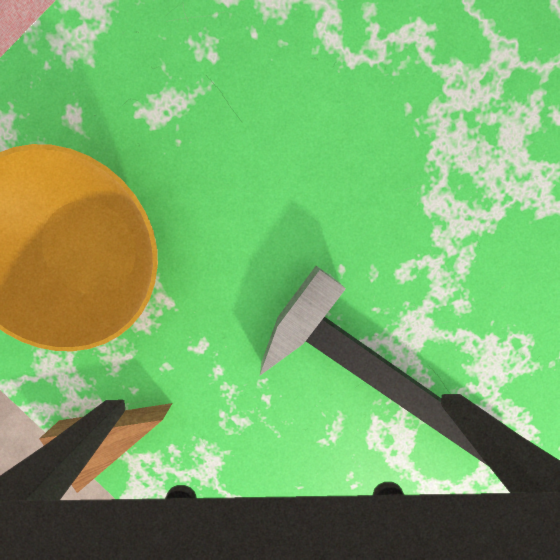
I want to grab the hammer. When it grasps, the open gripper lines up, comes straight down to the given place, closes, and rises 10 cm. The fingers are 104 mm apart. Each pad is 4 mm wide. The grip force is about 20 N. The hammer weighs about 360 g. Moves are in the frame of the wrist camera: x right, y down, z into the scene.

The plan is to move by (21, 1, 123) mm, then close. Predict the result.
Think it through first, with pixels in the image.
Open fingertips: (238, 338) and (383, 335)
Their height above the table: 30 mm
Way in: clear.
Between the pads: nothing. They close 6 mm short of it.
Answer: The fingers miss it, and close on air.

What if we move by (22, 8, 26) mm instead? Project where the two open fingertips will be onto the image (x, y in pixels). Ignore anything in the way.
(209, 398) and (461, 394)

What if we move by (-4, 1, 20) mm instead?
(139, 385) and (403, 381)

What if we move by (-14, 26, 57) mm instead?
(151, 412) and (355, 408)

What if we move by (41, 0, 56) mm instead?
(260, 360) and (465, 357)
